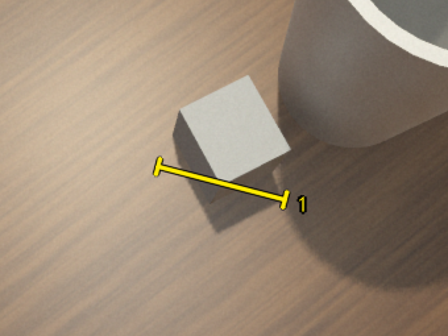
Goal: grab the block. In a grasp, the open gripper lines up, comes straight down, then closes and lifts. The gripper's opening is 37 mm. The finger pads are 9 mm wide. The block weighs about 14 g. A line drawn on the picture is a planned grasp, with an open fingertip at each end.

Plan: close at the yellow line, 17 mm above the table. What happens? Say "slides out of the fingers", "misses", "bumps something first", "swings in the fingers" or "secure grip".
slides out of the fingers
